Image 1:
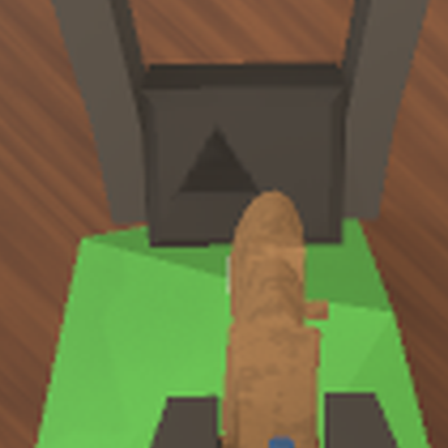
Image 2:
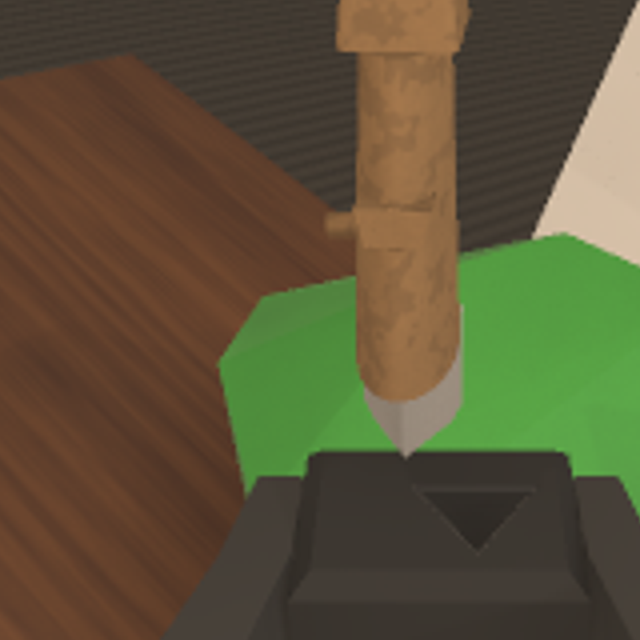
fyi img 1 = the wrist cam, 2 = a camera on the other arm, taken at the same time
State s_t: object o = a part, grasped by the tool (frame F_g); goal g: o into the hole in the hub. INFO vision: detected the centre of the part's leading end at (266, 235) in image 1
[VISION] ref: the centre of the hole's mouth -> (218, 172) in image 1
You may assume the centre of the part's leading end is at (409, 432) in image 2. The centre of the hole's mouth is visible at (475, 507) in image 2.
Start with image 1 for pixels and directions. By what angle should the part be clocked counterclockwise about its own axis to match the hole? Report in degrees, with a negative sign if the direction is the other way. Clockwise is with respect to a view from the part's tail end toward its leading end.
6
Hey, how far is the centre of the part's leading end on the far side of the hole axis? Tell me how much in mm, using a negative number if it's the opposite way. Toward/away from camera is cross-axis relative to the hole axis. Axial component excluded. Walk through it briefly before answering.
Image 1: leading end at (266, 235), hole at (218, 172)
Image 2: leading end at (409, 432), hole at (475, 507)
Let g be the gap along the axis, d the offset away from image 1's camera, and s the offset to the right in image 1
s ≈ 7.3 mm
In image 1 it looks 8.9 mm out along the axis: 0.34 g + 0.94 d - 0.05 s = 8.9
In image 2 it looks 8.0 mm out along the axis: 0.8 g + 0.6 d - 0.01 s = 8.0
Solving: g = 3.7 mm, d = 8.5 mm
=> 8.5
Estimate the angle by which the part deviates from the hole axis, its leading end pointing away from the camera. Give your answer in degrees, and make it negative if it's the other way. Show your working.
If it were straight, the part would be seen about 22° from end-on
It's seen about 22° from end-on
Its tail end leans 22 - 22 = 0°
=> 0
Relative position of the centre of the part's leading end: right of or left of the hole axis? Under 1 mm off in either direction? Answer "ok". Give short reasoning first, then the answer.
Leading end at (266, 235), hole at (218, 172)
Gap along the axis ≈ 3.6 mm
Pushed straight in, it lands at (265, 226)
Its miss has a component of 48.6 px right
Scale that way ≈ 6.69 px/mm
Offset = 48.6 / 6.69 = 7.3 mm
=> right
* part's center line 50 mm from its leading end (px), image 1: (271, 401)
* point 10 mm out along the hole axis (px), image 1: (216, 196)
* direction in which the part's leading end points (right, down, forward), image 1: [-0.02, -0.46, 0.89]
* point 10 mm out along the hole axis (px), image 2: (477, 427)
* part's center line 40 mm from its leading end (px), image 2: (405, 75)
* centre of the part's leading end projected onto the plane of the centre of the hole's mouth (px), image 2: (410, 458)
